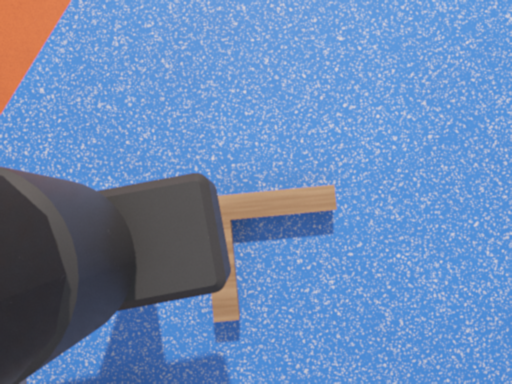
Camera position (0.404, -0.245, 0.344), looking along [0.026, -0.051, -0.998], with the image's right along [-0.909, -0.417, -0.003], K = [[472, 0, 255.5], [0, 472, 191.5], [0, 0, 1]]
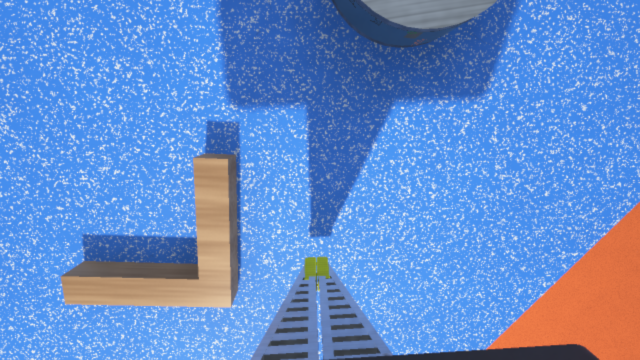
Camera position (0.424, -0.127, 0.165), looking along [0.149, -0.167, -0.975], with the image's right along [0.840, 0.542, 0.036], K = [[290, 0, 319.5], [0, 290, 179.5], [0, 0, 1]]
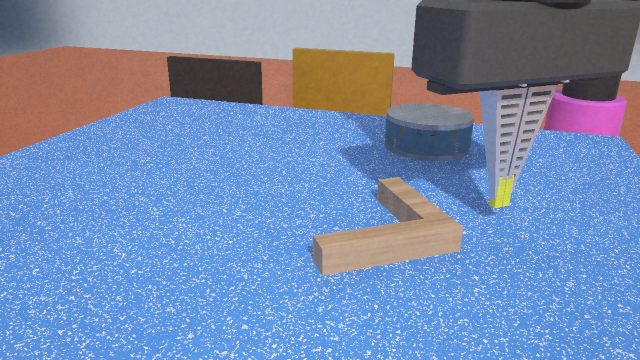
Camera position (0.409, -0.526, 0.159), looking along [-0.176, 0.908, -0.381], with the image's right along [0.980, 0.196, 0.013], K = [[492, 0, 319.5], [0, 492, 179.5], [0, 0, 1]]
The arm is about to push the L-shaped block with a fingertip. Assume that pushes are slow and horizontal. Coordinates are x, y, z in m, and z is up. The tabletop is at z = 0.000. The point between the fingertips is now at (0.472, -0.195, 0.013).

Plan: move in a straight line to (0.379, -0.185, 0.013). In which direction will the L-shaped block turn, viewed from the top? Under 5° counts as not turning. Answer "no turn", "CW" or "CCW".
CCW

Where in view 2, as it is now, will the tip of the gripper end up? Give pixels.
(177, 160)

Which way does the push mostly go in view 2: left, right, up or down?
left

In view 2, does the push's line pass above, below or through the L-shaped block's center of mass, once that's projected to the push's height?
Above it
